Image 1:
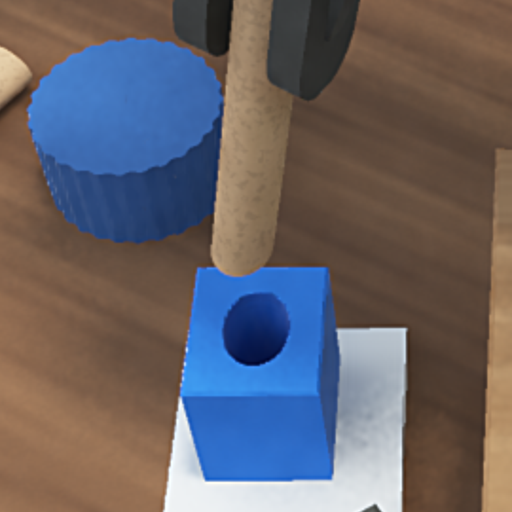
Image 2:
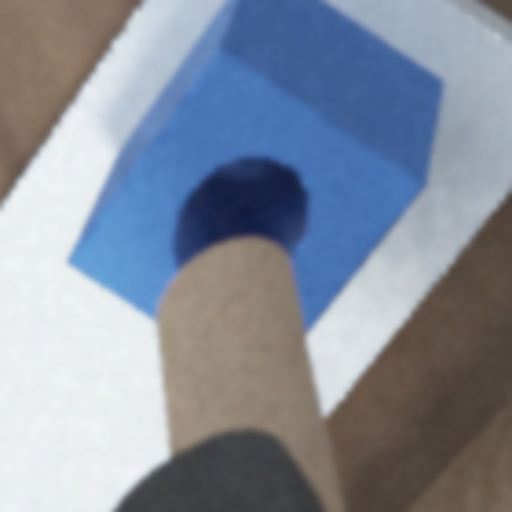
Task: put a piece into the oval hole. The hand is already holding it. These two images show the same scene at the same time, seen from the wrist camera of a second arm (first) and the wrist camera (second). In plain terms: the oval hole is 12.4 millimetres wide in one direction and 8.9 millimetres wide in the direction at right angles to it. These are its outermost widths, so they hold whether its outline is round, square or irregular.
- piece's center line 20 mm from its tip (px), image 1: [256, 126]
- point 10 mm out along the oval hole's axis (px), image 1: [246, 280]
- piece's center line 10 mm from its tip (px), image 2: [235, 372]
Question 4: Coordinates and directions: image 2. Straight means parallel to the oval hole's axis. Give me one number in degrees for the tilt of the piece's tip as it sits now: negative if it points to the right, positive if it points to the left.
+12°
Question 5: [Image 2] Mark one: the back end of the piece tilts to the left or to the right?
right
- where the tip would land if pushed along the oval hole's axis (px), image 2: [252, 211]
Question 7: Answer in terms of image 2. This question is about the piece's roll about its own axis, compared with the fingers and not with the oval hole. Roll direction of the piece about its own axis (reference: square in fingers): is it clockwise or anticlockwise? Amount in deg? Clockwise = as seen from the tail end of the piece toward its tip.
anticlockwise, 14°
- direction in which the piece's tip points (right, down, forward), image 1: [-0.20, 0.65, 0.74]
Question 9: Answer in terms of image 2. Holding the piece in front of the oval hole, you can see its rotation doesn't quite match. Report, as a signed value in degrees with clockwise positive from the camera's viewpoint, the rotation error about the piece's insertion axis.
+13 degrees
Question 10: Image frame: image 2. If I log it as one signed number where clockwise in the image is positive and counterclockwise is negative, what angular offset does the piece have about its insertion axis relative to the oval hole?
13°
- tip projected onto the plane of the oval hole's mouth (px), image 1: [257, 318]
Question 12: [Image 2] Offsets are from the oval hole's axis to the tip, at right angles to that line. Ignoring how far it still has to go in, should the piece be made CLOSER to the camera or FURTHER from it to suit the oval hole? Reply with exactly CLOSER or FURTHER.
FURTHER
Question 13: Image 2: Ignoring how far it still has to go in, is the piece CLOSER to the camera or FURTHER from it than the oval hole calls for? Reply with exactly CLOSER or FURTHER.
CLOSER
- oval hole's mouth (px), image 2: [240, 227]
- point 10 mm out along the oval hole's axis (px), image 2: [221, 286]
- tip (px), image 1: [242, 246]
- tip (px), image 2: [223, 299]
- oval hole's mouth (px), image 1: [256, 327]
